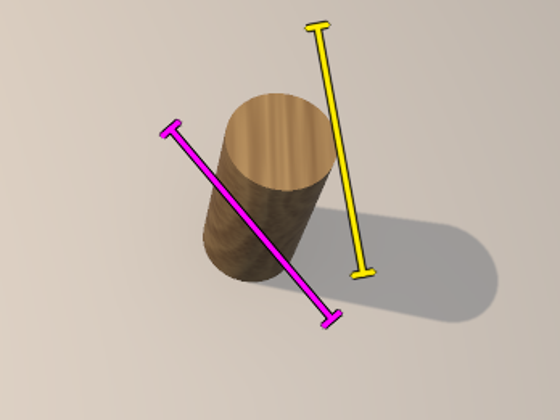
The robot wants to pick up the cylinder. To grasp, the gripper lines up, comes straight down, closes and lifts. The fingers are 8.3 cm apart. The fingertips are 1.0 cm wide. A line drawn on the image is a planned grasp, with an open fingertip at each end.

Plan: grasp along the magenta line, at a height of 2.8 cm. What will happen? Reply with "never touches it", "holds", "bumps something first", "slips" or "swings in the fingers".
holds
